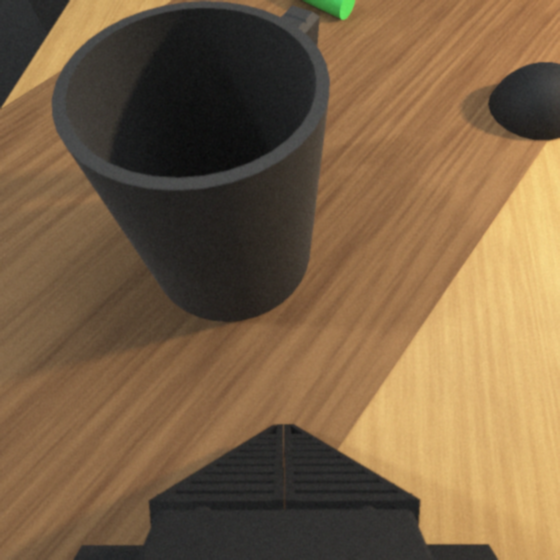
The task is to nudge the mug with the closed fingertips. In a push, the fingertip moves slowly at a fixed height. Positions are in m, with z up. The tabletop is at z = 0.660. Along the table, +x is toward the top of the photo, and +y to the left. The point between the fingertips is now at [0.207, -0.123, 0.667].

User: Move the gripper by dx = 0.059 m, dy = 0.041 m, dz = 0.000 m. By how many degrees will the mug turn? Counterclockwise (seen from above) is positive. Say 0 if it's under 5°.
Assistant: -19

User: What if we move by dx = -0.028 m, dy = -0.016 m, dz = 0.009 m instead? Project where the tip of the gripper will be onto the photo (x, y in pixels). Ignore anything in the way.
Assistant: [338, 543]
